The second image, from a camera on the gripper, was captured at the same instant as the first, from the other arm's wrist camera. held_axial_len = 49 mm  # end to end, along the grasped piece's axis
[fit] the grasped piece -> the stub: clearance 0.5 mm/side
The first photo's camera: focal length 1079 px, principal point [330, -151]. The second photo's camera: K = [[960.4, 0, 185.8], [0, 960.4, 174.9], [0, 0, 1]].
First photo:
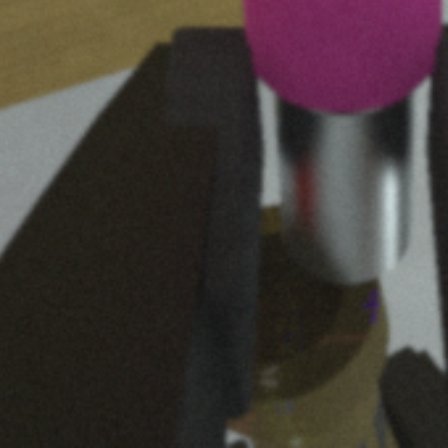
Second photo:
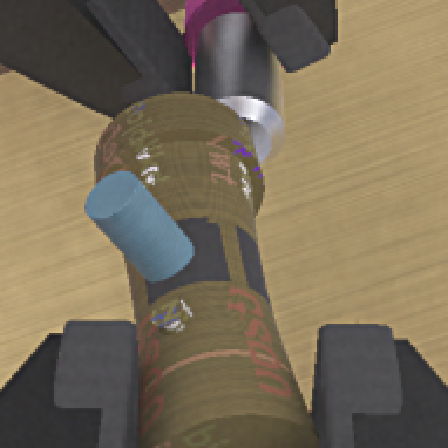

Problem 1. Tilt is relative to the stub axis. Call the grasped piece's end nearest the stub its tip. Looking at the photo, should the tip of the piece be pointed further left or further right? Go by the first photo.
It should be pointed further right.
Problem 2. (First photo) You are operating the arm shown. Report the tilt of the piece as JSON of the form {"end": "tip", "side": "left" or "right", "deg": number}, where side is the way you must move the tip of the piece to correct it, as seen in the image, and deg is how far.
{"end": "tip", "side": "right", "deg": 8}
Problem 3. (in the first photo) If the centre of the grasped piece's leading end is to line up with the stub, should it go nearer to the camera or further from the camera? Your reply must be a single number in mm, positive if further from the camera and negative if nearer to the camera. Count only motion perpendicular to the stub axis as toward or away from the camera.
3.7
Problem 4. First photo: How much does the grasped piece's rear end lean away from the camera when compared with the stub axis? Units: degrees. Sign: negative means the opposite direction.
5
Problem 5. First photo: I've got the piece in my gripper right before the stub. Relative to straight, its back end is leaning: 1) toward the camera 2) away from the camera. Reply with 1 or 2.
2
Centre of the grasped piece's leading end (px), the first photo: [273, 294]
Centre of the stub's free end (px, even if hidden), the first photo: [347, 239]
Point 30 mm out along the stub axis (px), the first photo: [350, 406]
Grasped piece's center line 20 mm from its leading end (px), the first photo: [307, 390]
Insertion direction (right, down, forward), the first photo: [-0.02, -0.85, -0.53]
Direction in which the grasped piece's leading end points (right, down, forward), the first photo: [-0.16, -0.79, -0.60]
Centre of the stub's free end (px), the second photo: [237, 144]
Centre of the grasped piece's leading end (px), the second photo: [174, 158]
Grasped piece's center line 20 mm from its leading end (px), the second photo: [193, 261]
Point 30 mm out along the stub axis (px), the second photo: [238, 305]
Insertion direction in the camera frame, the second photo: [0.04, -0.63, 0.78]
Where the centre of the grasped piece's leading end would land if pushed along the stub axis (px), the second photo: [175, 144]
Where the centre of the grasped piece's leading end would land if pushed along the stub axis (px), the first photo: [272, 275]
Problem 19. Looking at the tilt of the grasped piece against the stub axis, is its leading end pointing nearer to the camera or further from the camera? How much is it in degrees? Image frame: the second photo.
0°
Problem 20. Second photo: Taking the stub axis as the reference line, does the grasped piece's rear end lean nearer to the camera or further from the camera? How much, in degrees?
0°
